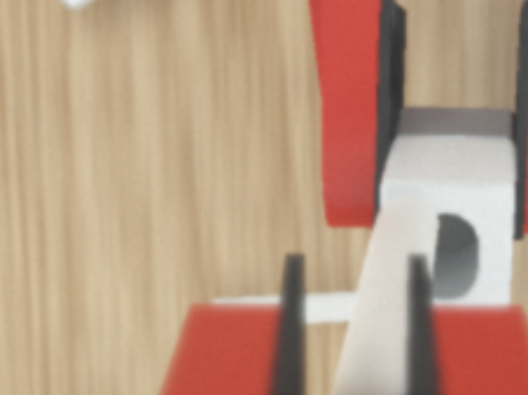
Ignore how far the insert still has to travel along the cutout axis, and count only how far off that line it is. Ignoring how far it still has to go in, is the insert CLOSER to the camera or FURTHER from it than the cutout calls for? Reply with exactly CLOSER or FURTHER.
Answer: CLOSER
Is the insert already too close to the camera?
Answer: Yes
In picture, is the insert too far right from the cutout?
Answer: No
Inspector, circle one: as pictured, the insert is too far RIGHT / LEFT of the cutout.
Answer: Left
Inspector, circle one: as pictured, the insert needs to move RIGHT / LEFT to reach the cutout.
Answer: Right
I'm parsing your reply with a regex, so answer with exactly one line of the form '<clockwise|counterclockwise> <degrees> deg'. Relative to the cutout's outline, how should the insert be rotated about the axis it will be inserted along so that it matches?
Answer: counterclockwise 16 deg
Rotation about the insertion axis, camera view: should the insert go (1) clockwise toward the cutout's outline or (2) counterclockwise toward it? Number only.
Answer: 2
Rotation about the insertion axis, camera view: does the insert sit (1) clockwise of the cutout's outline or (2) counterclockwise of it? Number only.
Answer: 1
